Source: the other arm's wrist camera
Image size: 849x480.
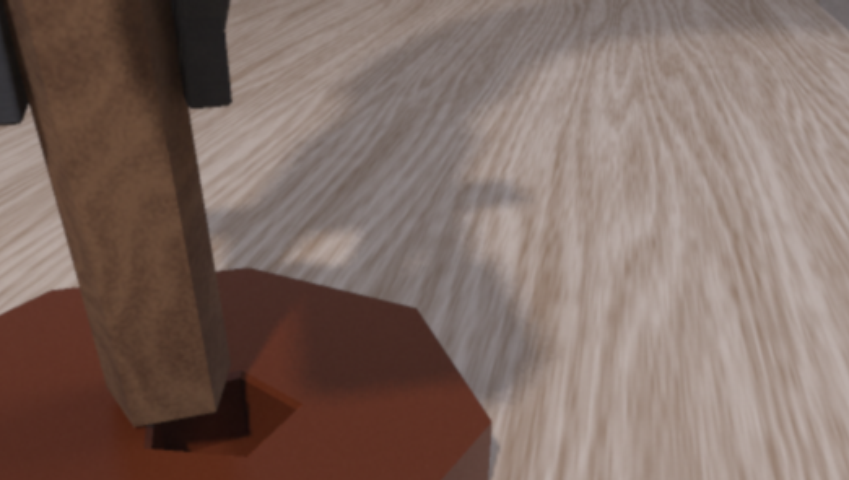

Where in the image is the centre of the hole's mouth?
(217, 412)
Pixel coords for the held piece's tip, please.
(171, 387)
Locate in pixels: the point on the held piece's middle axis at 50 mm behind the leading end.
(109, 104)
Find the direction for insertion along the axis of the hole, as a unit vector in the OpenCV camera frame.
[0.03, 0.85, 0.53]
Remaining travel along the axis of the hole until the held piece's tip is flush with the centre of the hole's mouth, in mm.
2.1 mm
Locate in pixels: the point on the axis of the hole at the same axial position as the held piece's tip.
(216, 402)
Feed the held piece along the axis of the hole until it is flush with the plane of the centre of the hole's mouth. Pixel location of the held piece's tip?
(172, 397)
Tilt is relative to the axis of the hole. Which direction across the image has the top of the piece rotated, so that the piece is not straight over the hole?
Left
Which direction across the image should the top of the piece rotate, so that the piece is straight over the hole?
Right
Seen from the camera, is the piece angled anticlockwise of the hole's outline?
Yes
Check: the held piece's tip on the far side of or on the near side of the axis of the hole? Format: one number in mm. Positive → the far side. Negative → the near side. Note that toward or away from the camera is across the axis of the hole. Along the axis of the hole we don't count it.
7.3
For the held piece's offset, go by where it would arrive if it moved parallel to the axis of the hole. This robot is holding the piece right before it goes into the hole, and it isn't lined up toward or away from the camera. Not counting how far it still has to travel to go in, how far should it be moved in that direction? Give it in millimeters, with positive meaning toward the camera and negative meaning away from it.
+7.3 mm
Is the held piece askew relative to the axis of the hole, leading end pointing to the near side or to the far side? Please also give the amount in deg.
far side, 5°
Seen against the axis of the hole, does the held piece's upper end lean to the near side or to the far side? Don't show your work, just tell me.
near side
